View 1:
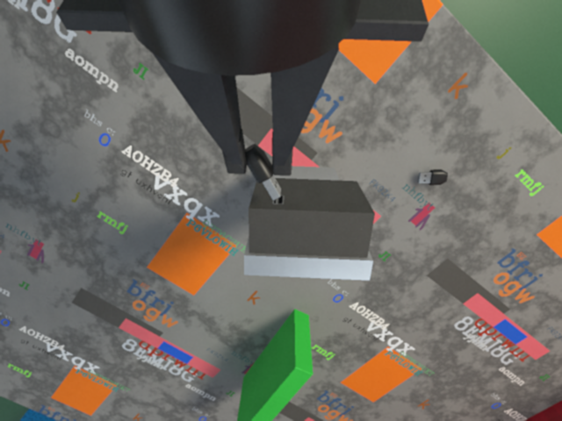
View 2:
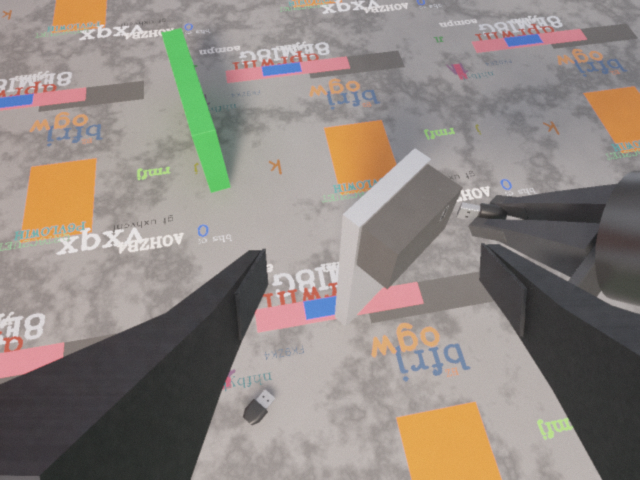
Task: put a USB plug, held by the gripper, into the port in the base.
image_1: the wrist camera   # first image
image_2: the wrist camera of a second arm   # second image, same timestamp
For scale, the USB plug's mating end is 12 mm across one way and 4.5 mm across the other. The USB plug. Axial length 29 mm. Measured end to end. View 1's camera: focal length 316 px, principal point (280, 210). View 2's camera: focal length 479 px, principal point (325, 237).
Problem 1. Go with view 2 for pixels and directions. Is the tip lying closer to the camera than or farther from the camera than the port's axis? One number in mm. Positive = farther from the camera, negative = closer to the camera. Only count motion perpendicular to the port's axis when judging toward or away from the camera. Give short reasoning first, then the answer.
View 2: tip at (459, 210), port at (444, 213)
View 1: tip at (277, 194), port at (278, 199)
Let g be the gap along the axis, d the offset away from view 2's camera, and s the offset downward in view 2
s ≈ -7.4 mm
In view 2 it looks 6.3 mm out along the axis: 0.98 g + 0.18 d = 6.3
In view 1 it looks -0.7 mm across the axis (right is positive): -0.56 d + 0.83 s = -0.7
Solving: g = 8.2 mm, d = -9.7 mm
Answer: -9.7

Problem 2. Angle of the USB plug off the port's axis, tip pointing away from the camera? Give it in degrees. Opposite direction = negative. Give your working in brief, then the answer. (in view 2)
If it were straight, the USB plug would be seen about 81° from end-on
It's seen about 99° from end-on
Its back end leans 99 - 81 = 18° farther from the camera, so its tip points closer to the camera
Answer: -18

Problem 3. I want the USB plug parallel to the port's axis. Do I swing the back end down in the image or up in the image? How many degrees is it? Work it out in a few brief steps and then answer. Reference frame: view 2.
Tip at (459, 210)
20 mm back along its center line: (490, 215)
If it were straight, that would be at (485, 228)
The difference has a component of 13.2 px up in the image
At about 1.6 px/mm, that's 13.2 / 1.6 = 8.2 mm
Its back end leans asin(8.2 / 20) = 24° that way, so its tip points down in the image
Answer: Down, 24°

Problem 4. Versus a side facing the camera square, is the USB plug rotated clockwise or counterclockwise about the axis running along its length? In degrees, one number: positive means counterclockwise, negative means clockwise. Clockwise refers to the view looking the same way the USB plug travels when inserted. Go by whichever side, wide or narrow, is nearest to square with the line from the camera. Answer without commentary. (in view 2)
-36

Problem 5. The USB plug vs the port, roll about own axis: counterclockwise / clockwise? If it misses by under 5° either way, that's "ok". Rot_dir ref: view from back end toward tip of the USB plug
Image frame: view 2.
ok
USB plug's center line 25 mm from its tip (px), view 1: (254, 154)
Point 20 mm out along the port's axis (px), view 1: (279, 166)
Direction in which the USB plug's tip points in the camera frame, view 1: [0.48, 0.80, 0.36]
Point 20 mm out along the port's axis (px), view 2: (468, 230)
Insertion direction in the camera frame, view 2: [-0.73, -0.59, 0.33]
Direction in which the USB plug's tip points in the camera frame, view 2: [-0.98, -0.19, 0.10]
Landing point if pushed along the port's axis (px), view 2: (448, 202)
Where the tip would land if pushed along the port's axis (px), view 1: (276, 208)

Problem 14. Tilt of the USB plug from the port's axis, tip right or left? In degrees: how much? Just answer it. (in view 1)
Right, 30°

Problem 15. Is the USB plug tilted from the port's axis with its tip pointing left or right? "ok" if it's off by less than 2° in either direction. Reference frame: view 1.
Right
